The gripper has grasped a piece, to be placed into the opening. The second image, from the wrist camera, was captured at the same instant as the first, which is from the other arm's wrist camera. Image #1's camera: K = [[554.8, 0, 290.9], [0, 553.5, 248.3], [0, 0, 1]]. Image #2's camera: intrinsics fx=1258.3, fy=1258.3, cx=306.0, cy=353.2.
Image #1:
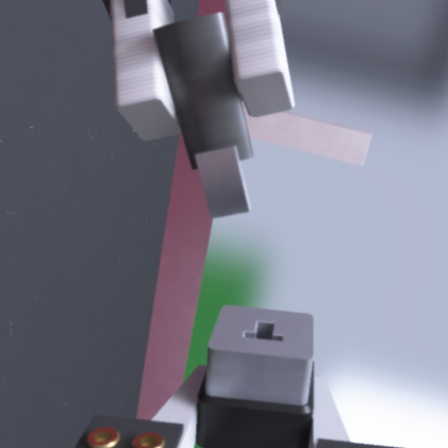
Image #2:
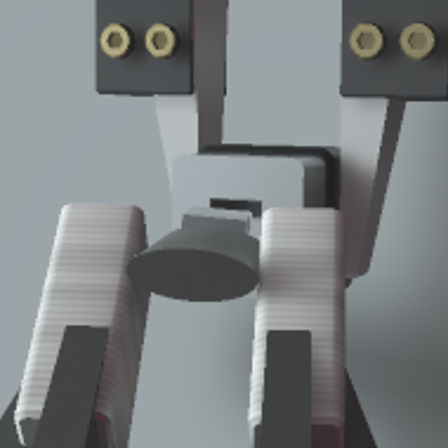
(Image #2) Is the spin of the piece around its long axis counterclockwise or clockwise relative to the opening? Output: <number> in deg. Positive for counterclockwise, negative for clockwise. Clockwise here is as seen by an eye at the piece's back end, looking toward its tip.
-4.3
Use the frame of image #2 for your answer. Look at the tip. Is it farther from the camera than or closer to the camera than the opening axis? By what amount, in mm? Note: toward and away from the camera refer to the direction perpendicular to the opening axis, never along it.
8.2 mm closer
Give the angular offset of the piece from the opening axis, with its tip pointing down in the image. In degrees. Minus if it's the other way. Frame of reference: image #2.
-4.9
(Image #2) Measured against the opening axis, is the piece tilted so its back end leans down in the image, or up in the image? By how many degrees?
4.9° down
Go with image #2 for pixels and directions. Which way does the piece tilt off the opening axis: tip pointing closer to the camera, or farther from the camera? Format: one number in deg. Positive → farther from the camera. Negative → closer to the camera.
17.1
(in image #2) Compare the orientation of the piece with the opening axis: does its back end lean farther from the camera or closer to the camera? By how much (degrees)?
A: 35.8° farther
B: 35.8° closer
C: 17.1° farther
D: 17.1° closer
D
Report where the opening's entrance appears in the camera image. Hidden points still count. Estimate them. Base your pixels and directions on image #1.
(264, 329)
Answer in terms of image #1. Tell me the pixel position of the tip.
(234, 210)
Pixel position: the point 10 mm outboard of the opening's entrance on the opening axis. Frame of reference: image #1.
(268, 287)
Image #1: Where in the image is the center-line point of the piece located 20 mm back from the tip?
(209, 111)
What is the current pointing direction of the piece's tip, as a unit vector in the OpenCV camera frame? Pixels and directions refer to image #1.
[0.21, 0.94, 0.29]
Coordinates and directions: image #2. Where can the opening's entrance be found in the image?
(236, 227)
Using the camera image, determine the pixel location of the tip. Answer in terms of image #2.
(220, 238)
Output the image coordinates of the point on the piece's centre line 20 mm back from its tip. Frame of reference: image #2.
(206, 256)
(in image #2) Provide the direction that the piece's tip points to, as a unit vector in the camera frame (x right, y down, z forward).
[0.01, -0.20, 0.98]
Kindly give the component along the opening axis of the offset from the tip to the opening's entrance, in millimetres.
26.4
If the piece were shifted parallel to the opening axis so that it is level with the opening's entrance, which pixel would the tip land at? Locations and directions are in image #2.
(286, 225)
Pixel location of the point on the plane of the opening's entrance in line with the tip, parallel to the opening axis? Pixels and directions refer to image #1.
(226, 327)
